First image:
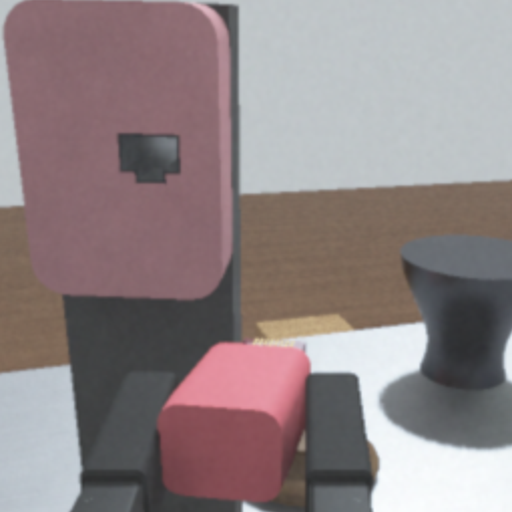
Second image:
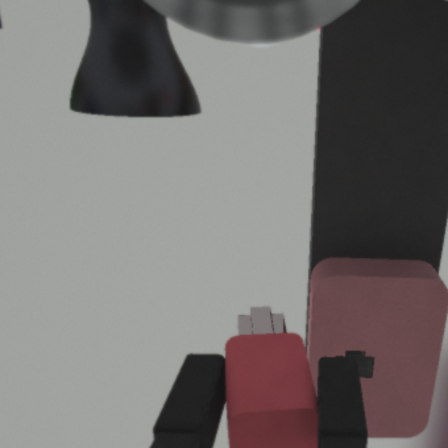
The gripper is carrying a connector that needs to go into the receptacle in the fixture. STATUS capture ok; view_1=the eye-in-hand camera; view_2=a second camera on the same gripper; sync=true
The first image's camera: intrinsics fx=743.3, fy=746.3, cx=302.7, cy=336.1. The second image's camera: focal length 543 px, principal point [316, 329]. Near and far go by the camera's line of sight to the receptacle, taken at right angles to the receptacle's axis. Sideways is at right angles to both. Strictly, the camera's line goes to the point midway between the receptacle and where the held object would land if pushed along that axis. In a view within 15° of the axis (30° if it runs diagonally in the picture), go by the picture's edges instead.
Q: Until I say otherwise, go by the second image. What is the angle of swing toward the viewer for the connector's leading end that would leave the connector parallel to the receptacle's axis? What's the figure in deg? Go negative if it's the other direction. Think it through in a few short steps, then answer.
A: If it were straight, the connector would be seen about 27° from end-on
It's seen about 32° from end-on
Its tail end leans 32 - 27 = 5° away from the viewer, so its leading end points toward the viewer
Answer: -5
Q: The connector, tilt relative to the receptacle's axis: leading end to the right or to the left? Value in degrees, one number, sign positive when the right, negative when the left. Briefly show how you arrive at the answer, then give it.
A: Leading end at [260, 324]
30 mm back along its center line: [269, 399]
If it were straight, that would be at [253, 389]
The difference has a component of 14.4 px to the right
At about 4.74 px/mm, that's 14.4 / 4.74 = 3.0 mm
Its tail end leans asin(3.0 / 30) = 6° that way, so its leading end points to the left
Answer: -6
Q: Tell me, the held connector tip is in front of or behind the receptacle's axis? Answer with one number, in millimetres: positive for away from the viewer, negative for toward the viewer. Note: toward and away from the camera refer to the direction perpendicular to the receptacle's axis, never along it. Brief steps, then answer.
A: The second image: leading end at [260, 324], receptacle at [354, 367]
The first image: leading end at [276, 355], receptacle at [149, 153]
Let g be the gap along the axis, d the offset away from the second image's camera, and s the offset to the right in the second image
s ≈ -26.4 mm
In the second image it looks -15.4 mm out along the axis: 0.53 g + 0.84 d + 0.11 s = -15.4
In the first image it looks 2.7 mm out along the axis: 0.29 g - 0.45 d + 0.85 s = 2.7
Solving: g = 32.1 mm, d = -35.2 mm
Answer: -35.2
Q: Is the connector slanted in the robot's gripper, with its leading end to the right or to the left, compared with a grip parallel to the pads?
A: left
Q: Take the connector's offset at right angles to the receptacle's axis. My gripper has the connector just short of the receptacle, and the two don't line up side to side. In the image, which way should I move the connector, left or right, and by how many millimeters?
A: Right, 26.4 mm
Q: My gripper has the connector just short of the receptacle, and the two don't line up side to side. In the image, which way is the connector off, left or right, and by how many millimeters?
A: Left, 26.4 mm
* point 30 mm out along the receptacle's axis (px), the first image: [110, 181]
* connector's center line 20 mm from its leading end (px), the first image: [253, 394]
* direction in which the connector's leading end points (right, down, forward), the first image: [0.15, -0.30, 0.94]
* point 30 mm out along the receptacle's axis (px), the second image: [364, 420]
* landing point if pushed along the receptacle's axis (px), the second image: [265, 277]
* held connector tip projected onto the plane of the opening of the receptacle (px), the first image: [287, 297]
